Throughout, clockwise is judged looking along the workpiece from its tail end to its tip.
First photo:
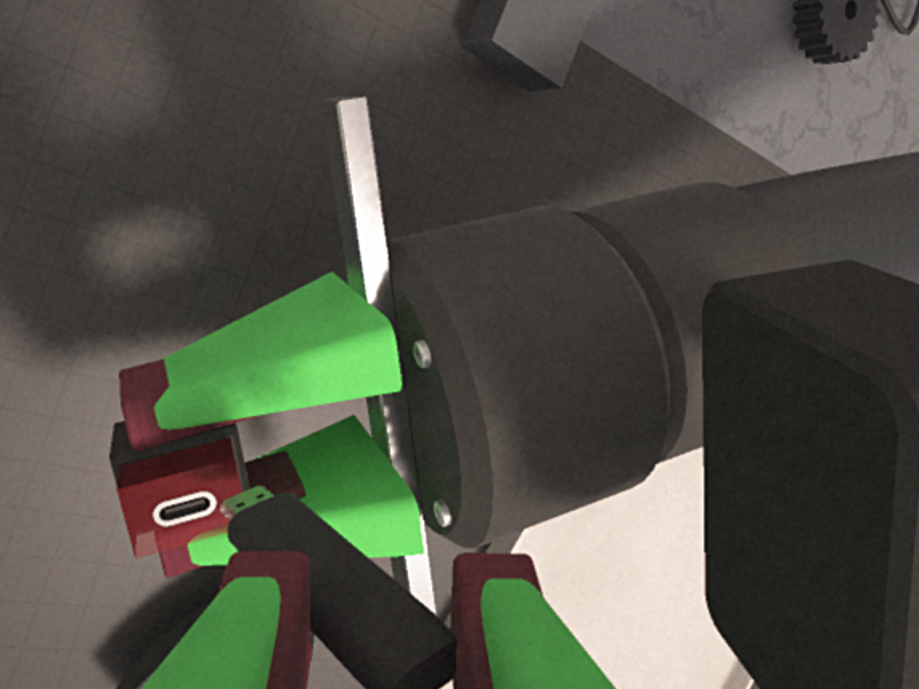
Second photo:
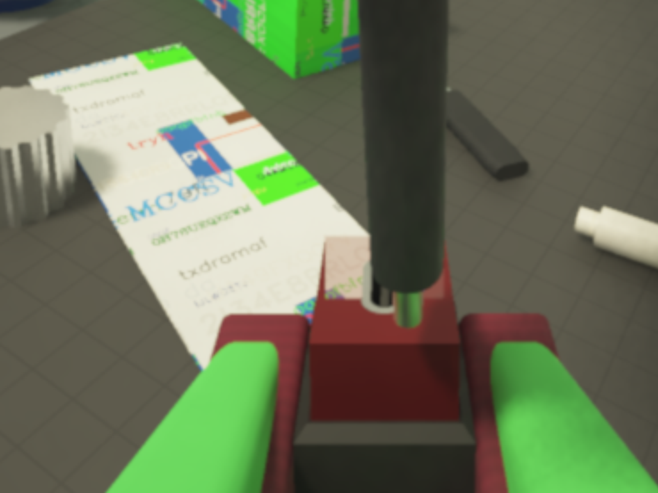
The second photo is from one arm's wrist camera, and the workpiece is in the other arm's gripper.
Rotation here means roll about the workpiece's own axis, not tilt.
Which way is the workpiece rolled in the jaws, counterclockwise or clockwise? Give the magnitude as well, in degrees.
Counterclockwise, 5°
